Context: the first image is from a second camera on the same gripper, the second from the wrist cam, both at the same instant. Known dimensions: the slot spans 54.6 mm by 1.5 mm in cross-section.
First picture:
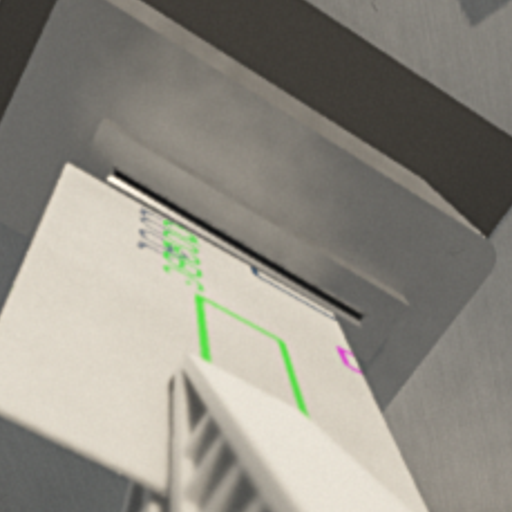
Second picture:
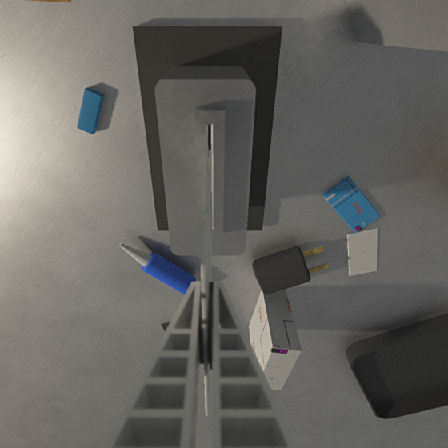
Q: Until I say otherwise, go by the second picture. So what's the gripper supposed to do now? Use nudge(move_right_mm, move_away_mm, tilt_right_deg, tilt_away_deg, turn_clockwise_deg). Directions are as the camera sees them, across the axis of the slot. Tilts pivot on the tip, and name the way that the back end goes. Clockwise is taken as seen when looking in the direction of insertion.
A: nudge(-0.6, -8.0, 0, 3, 0)
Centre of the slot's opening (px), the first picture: (242, 249)
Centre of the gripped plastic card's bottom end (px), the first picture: (204, 242)
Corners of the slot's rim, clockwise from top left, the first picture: (119, 172), (361, 314), (356, 320), (115, 179)
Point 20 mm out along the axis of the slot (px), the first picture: (246, 282)
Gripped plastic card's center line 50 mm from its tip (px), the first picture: (222, 361)
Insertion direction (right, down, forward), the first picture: [0.05, -0.45, 0.89]
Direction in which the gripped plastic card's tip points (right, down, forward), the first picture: [0.00, -0.47, 0.88]
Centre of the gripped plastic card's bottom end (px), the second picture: (210, 206)
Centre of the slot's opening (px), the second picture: (210, 182)
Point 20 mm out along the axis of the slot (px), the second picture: (209, 201)
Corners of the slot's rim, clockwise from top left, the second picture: (207, 127), (211, 127), (212, 227), (209, 227)
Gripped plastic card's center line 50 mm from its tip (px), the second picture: (208, 267)
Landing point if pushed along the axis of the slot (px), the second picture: (210, 197)
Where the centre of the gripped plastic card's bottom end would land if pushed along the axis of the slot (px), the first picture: (204, 228)
